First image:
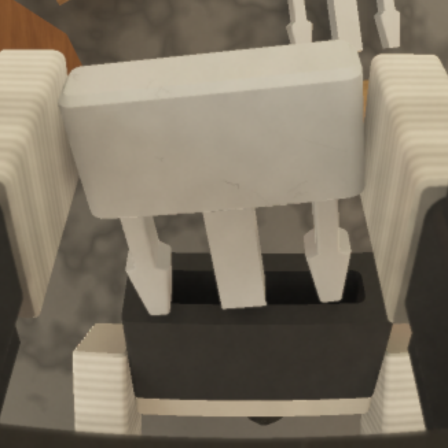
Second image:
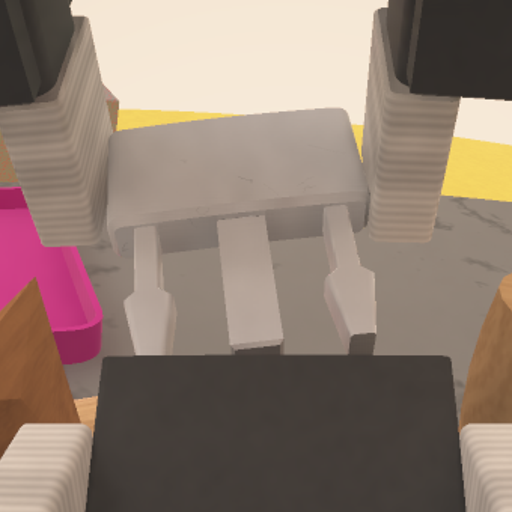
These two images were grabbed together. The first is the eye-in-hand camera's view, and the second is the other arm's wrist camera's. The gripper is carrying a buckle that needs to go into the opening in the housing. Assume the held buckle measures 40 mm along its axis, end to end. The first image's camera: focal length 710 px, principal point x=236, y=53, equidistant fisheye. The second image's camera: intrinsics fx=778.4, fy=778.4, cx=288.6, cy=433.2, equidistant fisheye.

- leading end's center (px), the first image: x=244, y=295
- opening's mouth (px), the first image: x=258, y=287
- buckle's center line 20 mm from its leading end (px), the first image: x=227, y=197
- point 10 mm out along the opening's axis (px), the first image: x=260, y=243
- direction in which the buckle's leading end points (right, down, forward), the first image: [0.12, 0.87, 0.48]
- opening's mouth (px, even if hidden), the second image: x=276, y=385
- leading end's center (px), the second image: x=258, y=357
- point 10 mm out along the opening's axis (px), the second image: x=277, y=318
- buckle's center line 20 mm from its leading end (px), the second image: x=241, y=233
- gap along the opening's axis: 2.1 mm
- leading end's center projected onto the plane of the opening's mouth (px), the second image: x=257, y=372
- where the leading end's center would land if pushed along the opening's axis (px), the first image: x=243, y=303

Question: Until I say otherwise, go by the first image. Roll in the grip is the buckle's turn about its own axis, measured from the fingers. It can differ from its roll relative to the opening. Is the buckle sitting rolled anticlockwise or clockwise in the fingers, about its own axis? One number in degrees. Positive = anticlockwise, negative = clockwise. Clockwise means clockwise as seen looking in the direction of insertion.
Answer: 0.0

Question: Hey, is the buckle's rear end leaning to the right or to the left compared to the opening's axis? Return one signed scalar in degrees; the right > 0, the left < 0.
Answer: -7.6

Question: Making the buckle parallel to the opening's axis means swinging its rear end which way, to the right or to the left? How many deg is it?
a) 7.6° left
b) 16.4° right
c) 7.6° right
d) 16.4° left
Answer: c

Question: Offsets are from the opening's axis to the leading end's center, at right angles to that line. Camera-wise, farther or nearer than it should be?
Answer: Nearer

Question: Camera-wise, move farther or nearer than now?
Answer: Farther

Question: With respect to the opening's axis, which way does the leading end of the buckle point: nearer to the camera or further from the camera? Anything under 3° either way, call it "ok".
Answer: ok

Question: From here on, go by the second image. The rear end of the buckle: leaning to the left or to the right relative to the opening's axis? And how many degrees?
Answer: 7.5° left

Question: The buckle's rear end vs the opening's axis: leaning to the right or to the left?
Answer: left

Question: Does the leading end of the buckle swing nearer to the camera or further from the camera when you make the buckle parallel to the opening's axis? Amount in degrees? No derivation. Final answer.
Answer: 0.8° further
